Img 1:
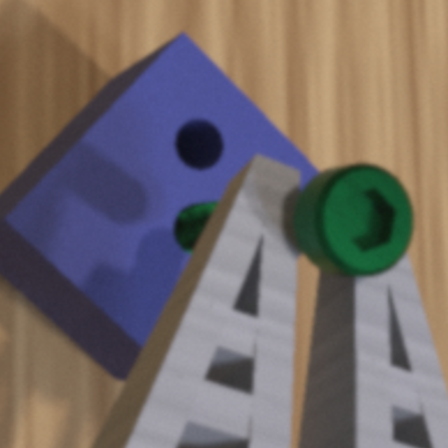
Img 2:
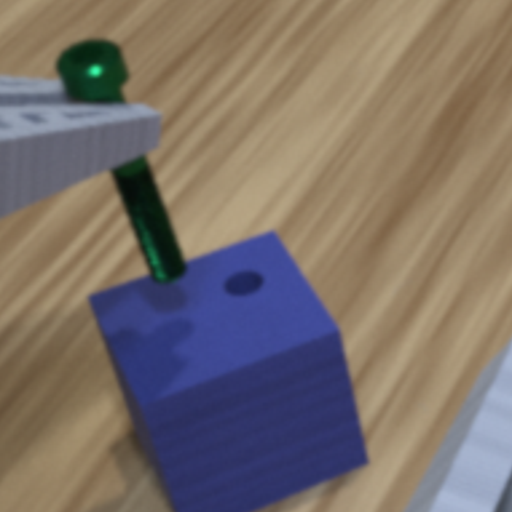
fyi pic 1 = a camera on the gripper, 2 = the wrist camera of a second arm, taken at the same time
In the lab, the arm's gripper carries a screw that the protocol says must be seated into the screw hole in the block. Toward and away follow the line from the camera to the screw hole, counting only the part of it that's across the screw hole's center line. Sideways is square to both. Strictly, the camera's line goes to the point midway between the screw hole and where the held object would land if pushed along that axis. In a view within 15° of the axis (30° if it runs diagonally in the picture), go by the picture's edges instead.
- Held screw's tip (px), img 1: (196, 228)
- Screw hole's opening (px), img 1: (199, 144)
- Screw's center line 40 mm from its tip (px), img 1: (362, 220)
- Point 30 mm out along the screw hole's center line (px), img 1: (305, 104)
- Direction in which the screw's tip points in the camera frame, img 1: [-0.42, 0.10, 0.90]
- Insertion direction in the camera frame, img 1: [-0.44, 0.15, 0.89]
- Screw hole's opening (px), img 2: (243, 283)
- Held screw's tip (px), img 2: (169, 272)
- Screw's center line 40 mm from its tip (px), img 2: (89, 61)
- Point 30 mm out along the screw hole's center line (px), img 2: (204, 134)
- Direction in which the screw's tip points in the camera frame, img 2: [0.08, 0.72, 0.69]
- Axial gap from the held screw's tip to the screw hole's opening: 10.6 mm
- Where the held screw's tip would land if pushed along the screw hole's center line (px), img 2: (184, 322)
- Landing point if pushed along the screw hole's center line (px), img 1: (165, 234)

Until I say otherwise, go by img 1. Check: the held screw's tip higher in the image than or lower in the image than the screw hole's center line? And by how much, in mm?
Lower, 9.6 mm

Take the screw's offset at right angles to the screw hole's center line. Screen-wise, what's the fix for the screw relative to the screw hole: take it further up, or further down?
Take it further up on the screen.

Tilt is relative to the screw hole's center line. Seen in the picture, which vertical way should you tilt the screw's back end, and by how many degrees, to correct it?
Up, 2°

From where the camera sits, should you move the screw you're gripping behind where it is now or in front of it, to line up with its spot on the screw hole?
Behind

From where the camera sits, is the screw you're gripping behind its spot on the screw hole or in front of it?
In front

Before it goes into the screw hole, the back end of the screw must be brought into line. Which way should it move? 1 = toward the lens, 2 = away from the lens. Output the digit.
2

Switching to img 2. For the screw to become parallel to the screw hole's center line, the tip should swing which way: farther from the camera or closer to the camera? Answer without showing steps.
Closer

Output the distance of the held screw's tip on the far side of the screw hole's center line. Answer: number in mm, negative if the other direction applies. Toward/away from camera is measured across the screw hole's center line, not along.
-6.0

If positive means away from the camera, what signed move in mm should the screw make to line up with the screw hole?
+6.0 mm
